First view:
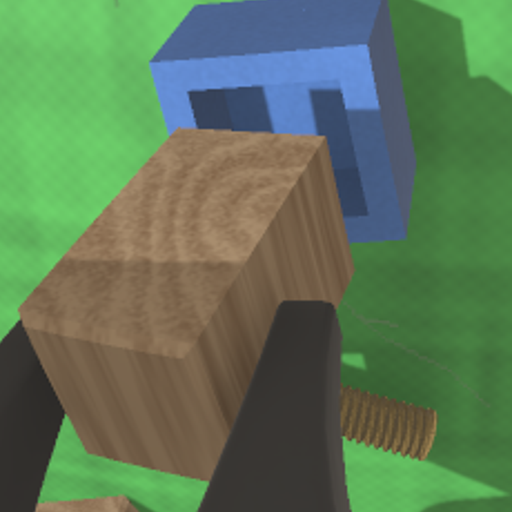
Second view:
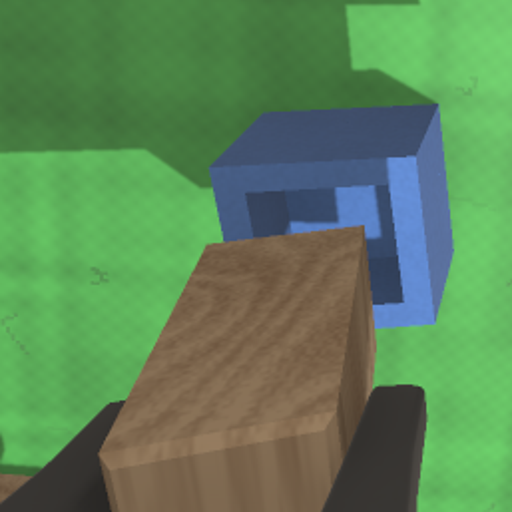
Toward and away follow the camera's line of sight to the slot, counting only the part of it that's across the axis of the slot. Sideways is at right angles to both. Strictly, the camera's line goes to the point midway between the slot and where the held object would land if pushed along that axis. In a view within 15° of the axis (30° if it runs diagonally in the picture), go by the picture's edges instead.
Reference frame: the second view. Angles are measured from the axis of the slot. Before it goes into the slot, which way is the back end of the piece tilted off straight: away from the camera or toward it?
The back end is tilted 6° toward the camera.

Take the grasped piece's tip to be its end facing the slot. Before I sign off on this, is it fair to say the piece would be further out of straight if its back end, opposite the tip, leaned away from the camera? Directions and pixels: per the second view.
No

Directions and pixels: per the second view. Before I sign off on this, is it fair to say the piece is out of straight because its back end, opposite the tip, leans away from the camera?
No

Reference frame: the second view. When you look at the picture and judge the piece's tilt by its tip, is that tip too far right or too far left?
The tip is too far left.

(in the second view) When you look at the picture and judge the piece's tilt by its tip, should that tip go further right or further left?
The tip should go further right.

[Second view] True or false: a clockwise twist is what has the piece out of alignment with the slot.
True

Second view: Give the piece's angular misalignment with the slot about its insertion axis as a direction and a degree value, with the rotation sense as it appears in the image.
clockwise 2 deg
